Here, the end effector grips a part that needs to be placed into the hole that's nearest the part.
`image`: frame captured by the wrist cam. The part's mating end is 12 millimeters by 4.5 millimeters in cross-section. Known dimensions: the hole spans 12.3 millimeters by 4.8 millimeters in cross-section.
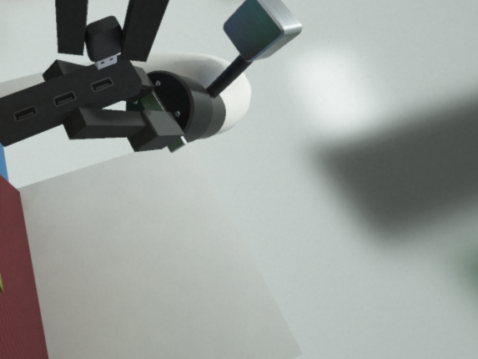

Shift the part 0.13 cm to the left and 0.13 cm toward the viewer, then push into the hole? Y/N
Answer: No. Swing the part's back end 5° to the right and 3° away from the viewer, pivoting on its leading end. Twist it 2° anticlockwise, as seen from its back end. Then make that move, and slide it straight in.
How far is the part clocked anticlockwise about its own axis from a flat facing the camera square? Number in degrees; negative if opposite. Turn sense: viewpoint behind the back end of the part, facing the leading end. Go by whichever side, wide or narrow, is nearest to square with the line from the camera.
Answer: 18
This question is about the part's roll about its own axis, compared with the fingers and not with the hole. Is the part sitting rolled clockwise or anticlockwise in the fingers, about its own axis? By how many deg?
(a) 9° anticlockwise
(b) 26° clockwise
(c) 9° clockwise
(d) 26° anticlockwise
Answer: d
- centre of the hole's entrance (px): (101, 84)
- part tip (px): (105, 63)
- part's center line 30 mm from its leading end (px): (102, 30)
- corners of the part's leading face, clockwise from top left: (94, 64), (114, 56), (117, 62), (97, 70)
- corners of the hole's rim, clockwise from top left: (91, 84), (109, 78), (112, 84), (94, 90)
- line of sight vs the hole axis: 30°
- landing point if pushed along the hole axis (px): (104, 82)
